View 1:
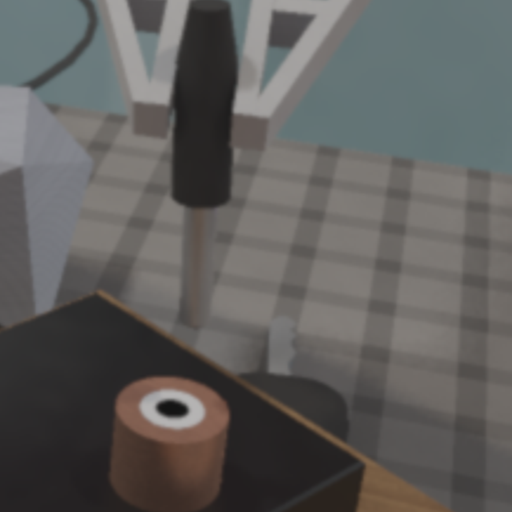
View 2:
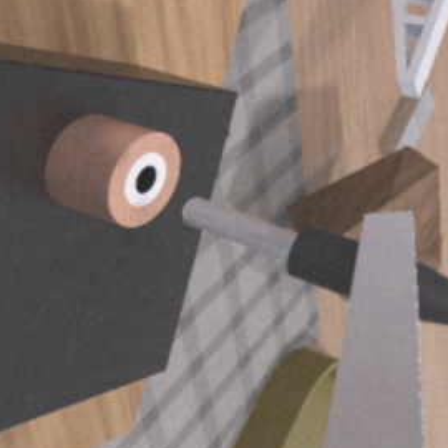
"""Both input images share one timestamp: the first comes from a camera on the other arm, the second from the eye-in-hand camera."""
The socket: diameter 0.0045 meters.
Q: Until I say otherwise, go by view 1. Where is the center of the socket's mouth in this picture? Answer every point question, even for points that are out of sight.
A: (172, 409)

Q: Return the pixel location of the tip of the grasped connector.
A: (194, 322)

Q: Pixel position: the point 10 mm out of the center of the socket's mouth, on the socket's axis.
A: (179, 343)

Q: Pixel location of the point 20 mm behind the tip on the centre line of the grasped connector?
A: (201, 180)

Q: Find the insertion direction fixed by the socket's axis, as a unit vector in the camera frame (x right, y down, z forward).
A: [-0.04, 0.88, 0.48]

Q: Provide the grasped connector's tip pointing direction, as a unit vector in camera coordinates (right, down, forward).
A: [0.02, 0.88, 0.48]

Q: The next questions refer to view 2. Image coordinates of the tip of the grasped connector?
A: (188, 209)

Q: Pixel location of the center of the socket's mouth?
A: (146, 179)

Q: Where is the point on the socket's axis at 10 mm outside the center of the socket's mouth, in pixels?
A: (202, 197)

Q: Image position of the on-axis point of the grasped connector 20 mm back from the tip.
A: (314, 255)

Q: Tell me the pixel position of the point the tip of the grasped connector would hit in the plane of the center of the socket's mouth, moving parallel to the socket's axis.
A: (125, 188)

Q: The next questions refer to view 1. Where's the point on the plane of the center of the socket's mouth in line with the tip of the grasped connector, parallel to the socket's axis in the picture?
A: (186, 394)

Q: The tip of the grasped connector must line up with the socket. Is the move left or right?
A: left

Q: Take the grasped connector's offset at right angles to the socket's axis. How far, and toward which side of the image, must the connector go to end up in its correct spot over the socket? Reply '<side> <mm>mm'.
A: left 2mm

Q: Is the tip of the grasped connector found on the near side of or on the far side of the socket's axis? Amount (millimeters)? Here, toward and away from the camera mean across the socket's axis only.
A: 4 mm to the far side

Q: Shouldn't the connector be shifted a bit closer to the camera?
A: Yes

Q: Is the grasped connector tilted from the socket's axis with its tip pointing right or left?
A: right

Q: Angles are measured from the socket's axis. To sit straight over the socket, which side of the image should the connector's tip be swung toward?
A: Left
